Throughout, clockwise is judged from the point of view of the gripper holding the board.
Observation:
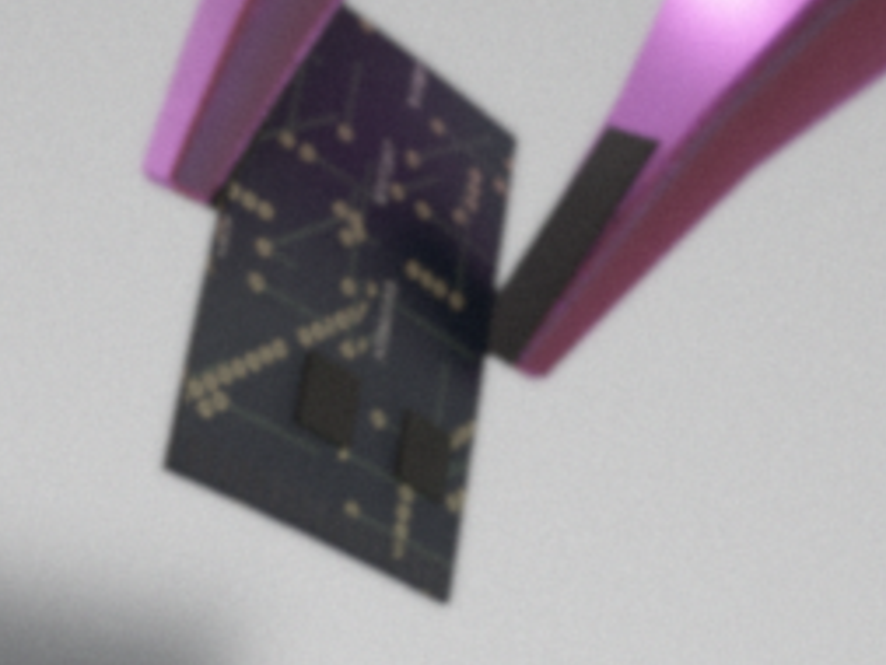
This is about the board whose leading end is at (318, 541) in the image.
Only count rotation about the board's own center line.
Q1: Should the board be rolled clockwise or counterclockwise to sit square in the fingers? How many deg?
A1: clockwise, 8°
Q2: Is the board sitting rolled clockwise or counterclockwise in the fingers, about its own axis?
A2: counterclockwise
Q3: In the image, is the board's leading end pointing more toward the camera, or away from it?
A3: toward
